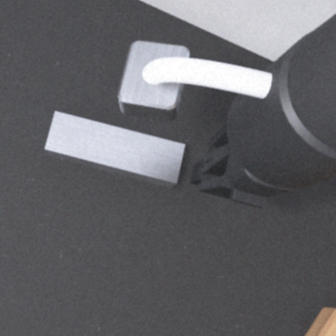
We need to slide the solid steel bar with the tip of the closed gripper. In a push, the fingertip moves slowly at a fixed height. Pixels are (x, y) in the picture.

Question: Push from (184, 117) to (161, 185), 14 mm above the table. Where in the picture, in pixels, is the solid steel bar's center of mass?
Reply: (113, 149)

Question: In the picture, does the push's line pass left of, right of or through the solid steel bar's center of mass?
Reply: Right of it

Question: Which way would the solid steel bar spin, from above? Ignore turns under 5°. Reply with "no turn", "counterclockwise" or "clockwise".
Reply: clockwise
